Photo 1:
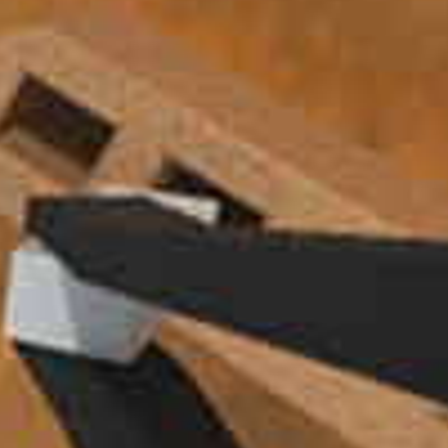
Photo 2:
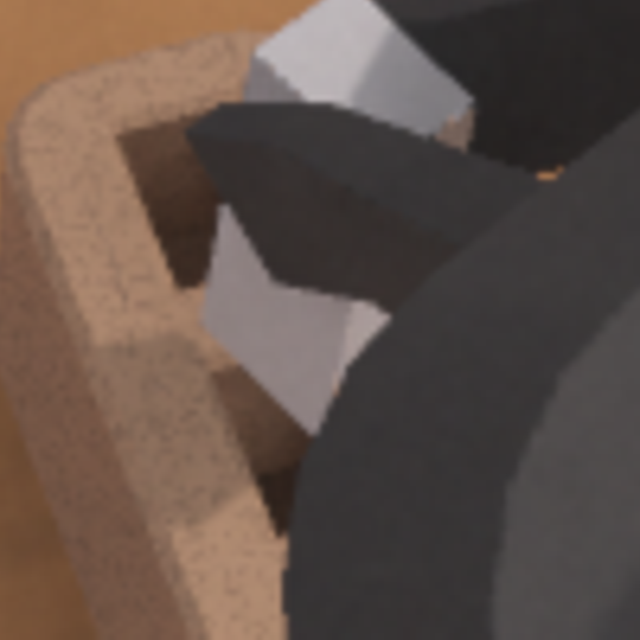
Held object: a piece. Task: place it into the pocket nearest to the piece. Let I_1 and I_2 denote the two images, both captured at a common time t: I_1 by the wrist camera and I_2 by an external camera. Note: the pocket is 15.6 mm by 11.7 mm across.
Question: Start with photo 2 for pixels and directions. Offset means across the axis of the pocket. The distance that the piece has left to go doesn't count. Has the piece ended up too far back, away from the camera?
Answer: Yes

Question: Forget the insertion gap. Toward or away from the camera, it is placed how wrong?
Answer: Too far away from the camera

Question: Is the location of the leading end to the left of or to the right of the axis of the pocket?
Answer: Left

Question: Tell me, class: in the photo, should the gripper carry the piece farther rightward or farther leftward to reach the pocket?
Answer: It should carry it farther rightward.

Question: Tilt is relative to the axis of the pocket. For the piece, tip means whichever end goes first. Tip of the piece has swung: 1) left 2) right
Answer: 1

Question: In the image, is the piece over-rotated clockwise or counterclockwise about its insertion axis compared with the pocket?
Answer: counterclockwise

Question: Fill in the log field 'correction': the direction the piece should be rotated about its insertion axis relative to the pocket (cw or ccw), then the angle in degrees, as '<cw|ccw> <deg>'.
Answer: cw 23
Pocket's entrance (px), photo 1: (191,223)
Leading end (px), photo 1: (158,229)
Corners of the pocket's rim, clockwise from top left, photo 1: (164,159), (266,219), (218,287), (121,227)
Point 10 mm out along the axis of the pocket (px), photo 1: (173,241)
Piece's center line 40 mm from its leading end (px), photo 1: (69,306)
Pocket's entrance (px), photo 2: (312,430)
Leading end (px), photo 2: (306,349)
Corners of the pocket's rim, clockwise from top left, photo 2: (210,366), (347,329), (416,494), (277,532)
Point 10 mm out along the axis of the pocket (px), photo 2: (322,367)
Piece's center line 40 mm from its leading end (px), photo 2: (364,78)
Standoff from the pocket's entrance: 8.6 mm
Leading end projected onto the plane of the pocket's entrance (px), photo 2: (298,403)
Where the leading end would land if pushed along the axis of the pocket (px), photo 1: (174,214)

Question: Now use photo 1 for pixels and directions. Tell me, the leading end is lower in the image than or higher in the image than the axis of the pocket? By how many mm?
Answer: Higher, 0.9 mm
